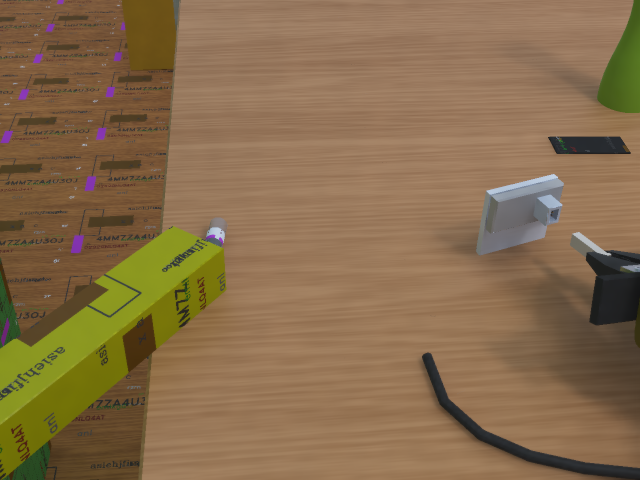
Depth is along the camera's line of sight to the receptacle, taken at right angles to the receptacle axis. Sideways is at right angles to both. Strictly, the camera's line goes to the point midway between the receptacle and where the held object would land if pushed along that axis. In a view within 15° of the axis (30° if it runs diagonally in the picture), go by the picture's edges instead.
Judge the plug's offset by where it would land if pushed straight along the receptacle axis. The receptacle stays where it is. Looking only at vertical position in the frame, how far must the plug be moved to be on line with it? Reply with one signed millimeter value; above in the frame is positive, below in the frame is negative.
+2.3 mm
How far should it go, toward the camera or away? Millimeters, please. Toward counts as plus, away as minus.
+8.3 mm
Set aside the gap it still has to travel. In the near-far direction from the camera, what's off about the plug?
It's too far from the camera.
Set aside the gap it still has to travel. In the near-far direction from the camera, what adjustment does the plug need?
Move it nearer the camera.
